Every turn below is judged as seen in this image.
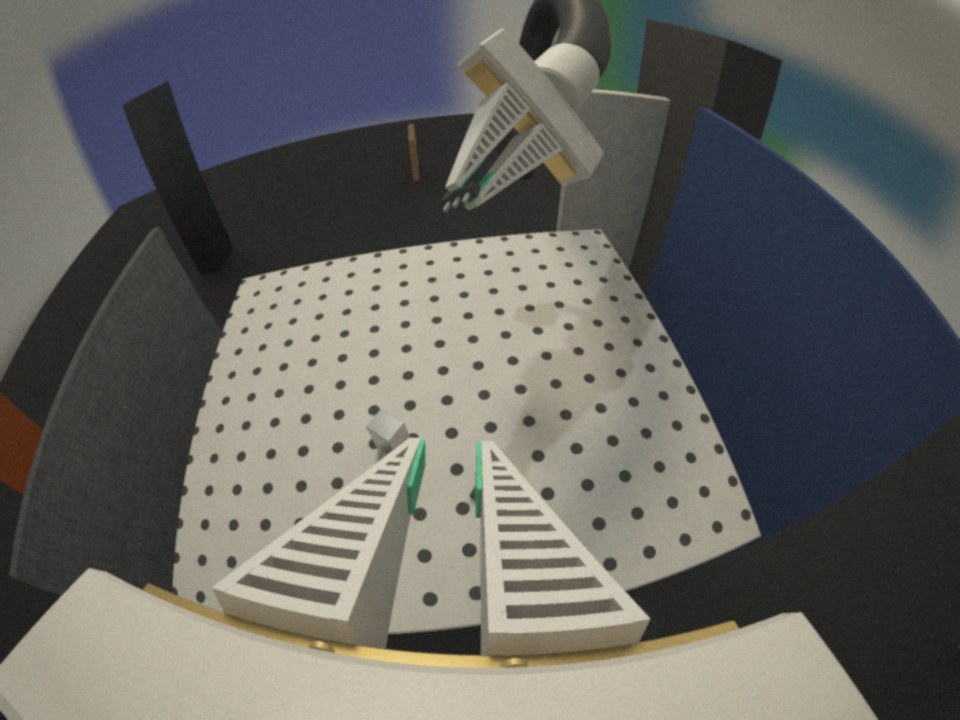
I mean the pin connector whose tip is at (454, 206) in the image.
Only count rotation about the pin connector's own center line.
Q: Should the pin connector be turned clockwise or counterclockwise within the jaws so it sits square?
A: counterclockwise
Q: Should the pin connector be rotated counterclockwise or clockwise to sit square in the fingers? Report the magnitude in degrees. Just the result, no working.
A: counterclockwise, 11°
